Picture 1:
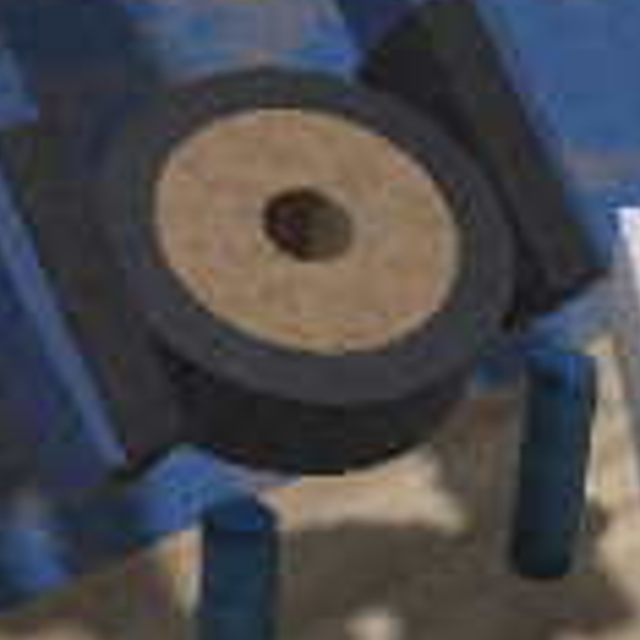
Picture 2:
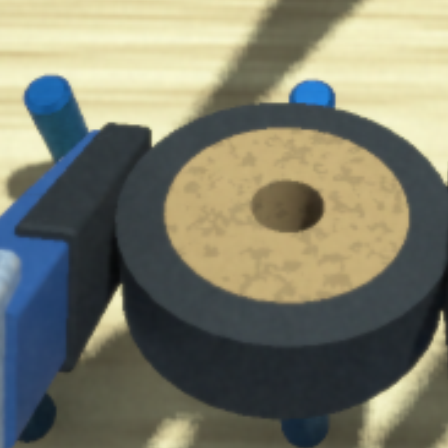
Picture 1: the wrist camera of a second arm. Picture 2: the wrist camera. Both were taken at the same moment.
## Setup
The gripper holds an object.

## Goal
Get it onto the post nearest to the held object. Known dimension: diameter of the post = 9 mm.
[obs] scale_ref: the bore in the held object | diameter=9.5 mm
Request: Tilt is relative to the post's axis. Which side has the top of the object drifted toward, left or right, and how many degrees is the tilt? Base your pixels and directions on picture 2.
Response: Right, 6°
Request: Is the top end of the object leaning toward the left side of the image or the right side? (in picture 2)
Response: Right side
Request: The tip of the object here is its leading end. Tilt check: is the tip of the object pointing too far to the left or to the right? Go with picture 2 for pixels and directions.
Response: left
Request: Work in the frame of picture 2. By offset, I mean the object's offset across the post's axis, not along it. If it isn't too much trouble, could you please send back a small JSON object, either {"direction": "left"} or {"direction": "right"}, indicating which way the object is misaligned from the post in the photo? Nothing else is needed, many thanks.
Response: {"direction": "left"}
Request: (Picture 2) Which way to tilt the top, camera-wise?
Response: Toward the camera.
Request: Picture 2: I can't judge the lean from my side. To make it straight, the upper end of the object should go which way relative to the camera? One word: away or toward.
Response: toward
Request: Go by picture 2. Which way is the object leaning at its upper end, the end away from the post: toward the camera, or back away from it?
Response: Back away from it
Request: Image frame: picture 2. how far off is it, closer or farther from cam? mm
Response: farther, 4 mm
